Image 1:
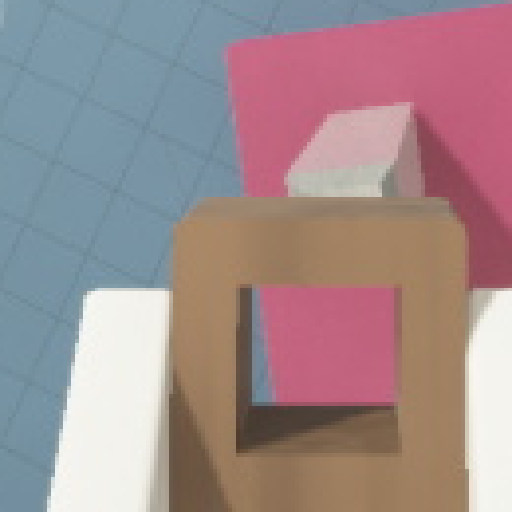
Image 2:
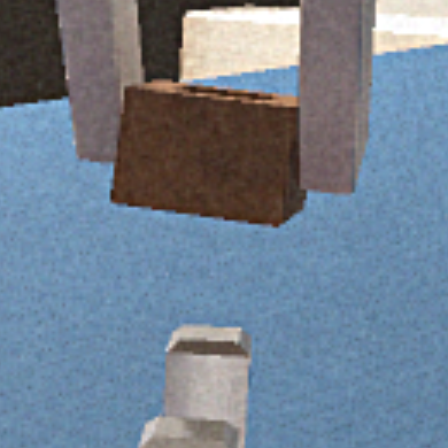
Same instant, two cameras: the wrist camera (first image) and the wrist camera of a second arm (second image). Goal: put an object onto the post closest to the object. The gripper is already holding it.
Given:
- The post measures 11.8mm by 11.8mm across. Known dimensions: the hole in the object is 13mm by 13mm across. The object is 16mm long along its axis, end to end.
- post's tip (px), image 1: [346, 227]
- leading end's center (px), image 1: [323, 330]
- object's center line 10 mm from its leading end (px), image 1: [320, 353]
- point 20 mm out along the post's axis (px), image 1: [328, 273]
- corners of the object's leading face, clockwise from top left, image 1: [195, 197], [452, 197], [454, 465], [191, 465]
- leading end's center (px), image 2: [208, 206]
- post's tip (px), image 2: [210, 333]
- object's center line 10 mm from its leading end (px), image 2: [219, 136]
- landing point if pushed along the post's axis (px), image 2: [200, 341]
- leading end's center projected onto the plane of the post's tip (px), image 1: [342, 277]

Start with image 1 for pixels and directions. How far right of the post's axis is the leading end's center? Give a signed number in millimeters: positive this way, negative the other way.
0

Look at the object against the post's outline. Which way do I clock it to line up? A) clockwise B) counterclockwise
B

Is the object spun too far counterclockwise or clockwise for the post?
Clockwise

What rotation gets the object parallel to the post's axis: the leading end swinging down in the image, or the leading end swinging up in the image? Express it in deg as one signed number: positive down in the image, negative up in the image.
-4

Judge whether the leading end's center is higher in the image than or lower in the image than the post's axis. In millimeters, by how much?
lower, 5 mm

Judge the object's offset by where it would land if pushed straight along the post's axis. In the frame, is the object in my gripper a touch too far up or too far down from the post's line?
down

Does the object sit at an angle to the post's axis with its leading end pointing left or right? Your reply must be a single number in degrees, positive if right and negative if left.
-4

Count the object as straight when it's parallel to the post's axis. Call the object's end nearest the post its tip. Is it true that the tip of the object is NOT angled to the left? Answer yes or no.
no

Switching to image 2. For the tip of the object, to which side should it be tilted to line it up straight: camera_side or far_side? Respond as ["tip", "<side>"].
["tip", "far_side"]

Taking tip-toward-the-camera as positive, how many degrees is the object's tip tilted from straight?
4 degrees

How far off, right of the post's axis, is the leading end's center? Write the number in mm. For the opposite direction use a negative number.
-1
